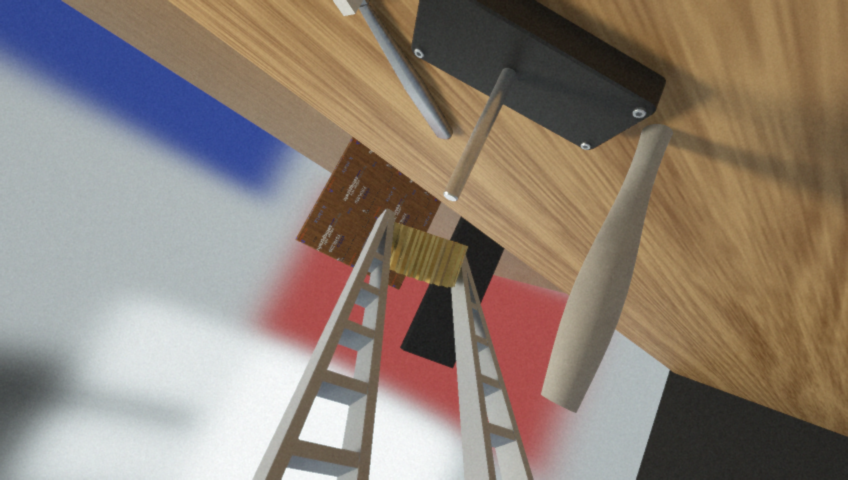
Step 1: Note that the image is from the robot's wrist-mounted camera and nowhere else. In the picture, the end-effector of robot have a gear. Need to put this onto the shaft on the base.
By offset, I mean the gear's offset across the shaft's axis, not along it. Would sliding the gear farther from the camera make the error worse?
Yes
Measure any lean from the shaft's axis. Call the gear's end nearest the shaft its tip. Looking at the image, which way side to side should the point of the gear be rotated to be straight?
Right
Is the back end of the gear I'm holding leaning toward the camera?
No.
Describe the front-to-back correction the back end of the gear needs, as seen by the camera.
Leaning toward the camera
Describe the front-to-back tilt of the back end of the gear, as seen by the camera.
Leaning away from the camera
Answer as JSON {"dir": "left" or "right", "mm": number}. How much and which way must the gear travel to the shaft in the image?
{"dir": "right", "mm": 2}
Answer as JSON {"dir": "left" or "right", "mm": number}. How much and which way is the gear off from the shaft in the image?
{"dir": "left", "mm": 2}
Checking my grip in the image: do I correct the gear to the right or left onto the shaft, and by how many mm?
Right, 2 mm
